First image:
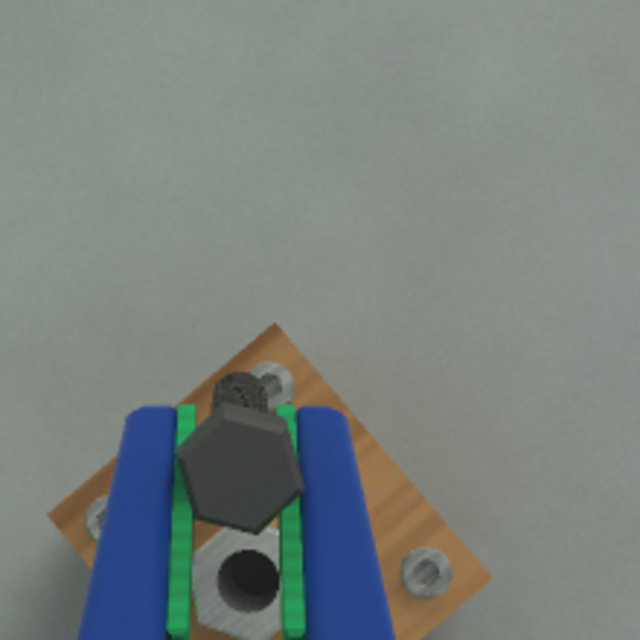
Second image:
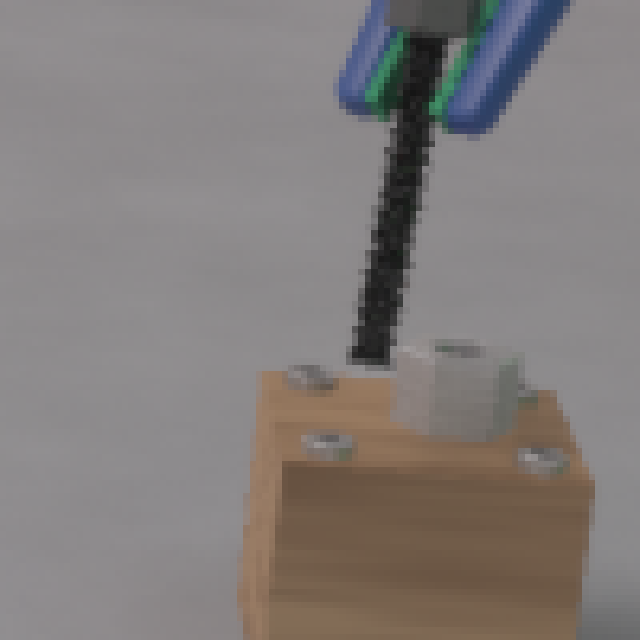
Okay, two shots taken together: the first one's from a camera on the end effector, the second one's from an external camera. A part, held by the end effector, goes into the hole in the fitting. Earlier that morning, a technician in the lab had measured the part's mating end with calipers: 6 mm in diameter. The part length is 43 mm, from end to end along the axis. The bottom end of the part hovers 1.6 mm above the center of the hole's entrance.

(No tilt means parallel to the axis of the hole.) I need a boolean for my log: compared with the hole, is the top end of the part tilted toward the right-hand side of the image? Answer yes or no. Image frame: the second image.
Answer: yes
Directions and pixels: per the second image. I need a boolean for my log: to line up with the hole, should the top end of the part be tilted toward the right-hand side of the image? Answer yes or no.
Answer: no
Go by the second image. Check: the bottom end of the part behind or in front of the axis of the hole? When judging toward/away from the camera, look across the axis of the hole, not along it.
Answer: In front
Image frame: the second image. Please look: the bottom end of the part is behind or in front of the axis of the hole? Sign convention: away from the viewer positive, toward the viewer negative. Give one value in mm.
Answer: -17.5
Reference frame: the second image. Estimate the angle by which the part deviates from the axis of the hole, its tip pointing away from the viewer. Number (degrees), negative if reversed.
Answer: -12
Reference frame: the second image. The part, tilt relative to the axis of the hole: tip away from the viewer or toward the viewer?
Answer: Toward
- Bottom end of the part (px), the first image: (239, 396)
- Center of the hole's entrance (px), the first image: (248, 581)
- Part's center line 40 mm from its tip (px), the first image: (240, 468)
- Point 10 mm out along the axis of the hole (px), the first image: (244, 587)
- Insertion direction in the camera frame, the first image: [0.07, 0.07, 1.00]
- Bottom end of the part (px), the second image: (368, 365)
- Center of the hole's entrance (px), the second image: (461, 349)
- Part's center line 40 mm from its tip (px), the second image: (435, 10)
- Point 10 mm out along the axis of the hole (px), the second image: (471, 265)
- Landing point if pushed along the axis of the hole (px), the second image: (367, 379)
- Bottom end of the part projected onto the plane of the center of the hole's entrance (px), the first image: (240, 397)
